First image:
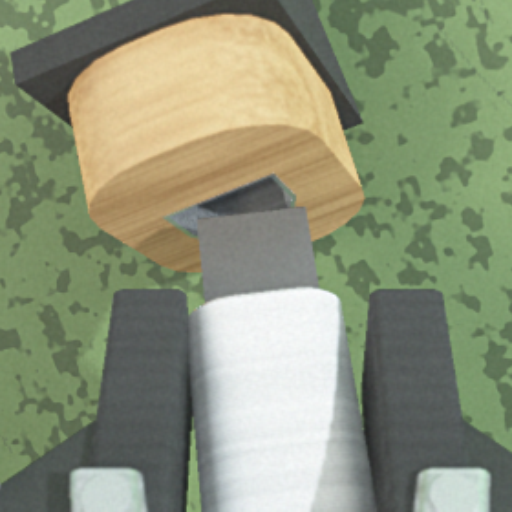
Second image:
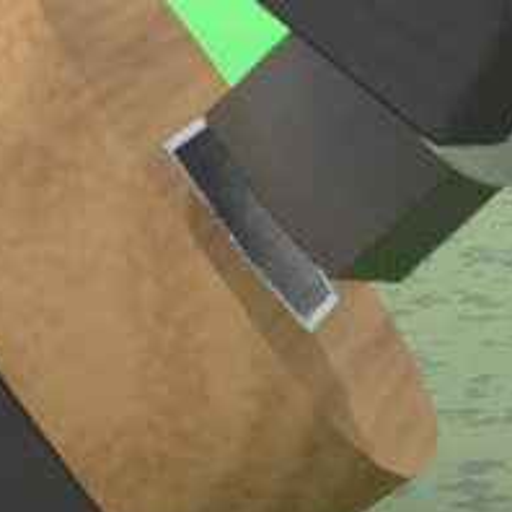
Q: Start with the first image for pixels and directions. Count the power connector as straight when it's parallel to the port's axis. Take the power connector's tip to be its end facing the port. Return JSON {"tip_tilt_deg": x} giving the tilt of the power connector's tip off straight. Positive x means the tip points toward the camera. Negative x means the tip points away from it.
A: {"tip_tilt_deg": -6}
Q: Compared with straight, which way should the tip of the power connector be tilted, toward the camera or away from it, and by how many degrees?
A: Toward the camera, 6°
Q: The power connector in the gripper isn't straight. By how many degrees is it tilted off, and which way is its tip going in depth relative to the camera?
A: 6°, tip away from the camera
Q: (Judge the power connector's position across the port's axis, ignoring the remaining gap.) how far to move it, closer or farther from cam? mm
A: closer, 0.8 mm
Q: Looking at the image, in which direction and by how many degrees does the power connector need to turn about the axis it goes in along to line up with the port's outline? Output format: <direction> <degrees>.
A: counterclockwise 20
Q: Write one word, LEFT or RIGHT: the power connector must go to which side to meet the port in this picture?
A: LEFT
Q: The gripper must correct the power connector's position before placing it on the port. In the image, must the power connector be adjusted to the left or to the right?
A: To the left
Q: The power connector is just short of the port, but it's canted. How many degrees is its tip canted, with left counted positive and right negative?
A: -7°
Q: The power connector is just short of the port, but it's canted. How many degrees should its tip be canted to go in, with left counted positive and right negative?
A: +7°
